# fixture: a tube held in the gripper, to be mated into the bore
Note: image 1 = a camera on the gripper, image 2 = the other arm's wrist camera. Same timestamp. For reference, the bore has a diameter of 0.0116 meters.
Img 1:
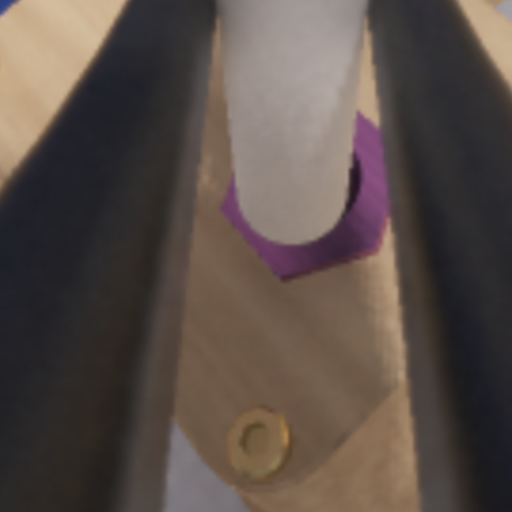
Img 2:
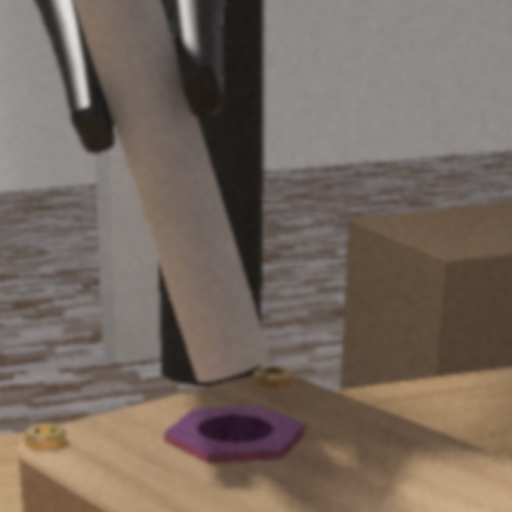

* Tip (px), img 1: (292,188)
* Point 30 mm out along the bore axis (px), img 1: (213,45)
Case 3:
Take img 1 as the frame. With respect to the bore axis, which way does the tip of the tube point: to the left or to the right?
Left
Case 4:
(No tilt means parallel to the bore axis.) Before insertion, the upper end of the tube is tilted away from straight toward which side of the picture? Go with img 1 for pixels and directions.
Right
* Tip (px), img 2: (233,367)
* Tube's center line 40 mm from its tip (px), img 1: (292,7)
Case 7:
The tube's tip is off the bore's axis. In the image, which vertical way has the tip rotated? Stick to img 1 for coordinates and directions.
Up
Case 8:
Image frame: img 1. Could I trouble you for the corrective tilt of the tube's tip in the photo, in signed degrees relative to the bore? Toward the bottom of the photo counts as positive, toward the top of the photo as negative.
+5°
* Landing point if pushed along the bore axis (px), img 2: (232,417)
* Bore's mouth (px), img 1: (310,181)
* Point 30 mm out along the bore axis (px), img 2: (236,226)
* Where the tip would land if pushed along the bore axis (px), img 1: (315,219)
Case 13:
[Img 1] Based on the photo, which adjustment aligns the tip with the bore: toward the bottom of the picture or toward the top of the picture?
Up
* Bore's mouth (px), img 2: (234,428)
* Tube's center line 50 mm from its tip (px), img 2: (125,26)
